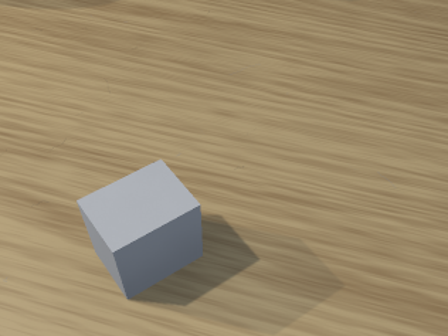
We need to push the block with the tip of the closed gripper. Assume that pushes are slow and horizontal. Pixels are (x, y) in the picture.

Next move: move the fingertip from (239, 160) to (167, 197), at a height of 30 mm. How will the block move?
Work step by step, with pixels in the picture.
In the picture, it goes mostly left.
The center of mass is at (144, 230). Projected to the push's height, it's at (140, 210).
The push's line passes through the center of mass.
Pushing left, through the center of mass, slides it with almost no turn.
Answer: It slides along with almost no turn.
